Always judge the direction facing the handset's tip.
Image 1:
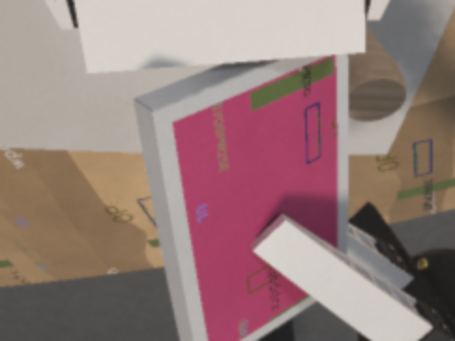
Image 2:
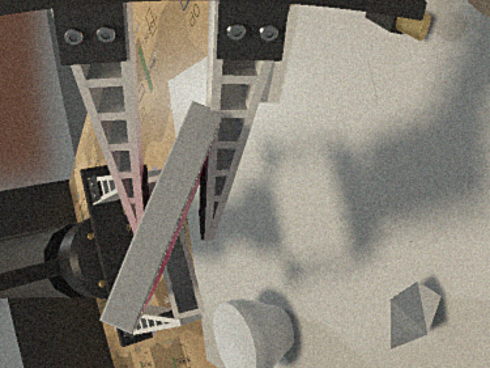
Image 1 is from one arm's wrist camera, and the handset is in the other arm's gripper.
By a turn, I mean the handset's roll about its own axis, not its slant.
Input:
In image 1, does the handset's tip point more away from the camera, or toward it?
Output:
toward
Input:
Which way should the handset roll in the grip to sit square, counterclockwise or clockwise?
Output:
clockwise
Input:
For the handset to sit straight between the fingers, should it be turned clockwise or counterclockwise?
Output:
clockwise
